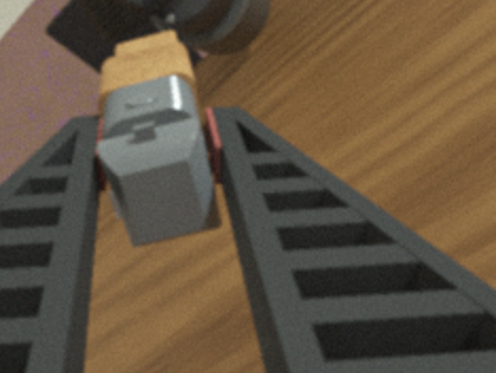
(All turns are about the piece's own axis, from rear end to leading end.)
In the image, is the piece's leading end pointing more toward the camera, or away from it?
Away

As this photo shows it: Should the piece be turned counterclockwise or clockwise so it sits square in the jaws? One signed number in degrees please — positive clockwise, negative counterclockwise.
12

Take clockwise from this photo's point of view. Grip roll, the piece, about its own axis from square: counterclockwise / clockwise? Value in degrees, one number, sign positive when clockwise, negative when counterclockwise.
-12
